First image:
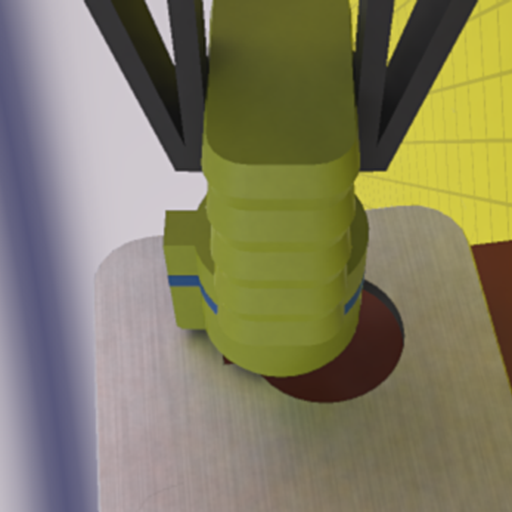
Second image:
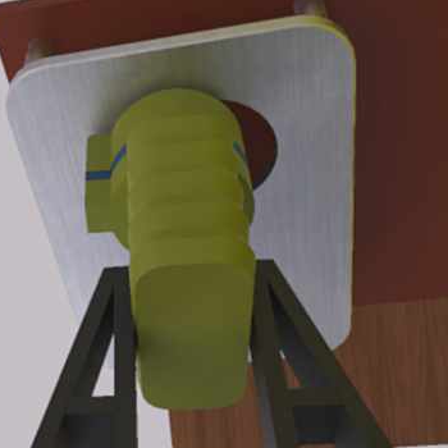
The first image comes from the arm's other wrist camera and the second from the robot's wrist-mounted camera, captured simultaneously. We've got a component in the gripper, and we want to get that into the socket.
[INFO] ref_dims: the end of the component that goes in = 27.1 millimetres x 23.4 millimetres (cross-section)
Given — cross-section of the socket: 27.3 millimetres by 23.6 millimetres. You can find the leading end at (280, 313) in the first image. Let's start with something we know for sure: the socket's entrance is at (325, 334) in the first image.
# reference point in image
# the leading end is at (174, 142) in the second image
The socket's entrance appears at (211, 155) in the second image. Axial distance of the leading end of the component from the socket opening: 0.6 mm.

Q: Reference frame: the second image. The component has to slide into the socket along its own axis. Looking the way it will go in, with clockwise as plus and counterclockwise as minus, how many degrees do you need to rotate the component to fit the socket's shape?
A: -7°
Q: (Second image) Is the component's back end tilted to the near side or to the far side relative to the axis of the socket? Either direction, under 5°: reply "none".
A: none
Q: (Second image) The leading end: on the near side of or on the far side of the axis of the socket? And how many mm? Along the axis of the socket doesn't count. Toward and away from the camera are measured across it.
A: Near side, 3.8 mm
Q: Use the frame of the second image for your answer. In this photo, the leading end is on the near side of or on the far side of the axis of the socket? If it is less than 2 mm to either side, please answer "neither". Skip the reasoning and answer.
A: Near side
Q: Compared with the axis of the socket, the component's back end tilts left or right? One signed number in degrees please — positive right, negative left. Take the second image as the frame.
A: 2
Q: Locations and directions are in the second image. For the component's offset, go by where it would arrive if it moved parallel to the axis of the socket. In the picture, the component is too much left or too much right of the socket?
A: Too much left
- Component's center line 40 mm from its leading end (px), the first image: (280, 108)
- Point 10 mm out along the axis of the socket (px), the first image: (325, 294)
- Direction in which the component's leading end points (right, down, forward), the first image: [0.00, 0.50, 0.87]
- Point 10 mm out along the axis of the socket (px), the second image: (214, 190)
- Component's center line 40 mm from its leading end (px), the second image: (190, 307)
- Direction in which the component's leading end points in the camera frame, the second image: [0.02, -0.71, 0.71]
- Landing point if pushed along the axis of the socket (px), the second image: (174, 140)
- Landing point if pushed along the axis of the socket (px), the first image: (281, 315)
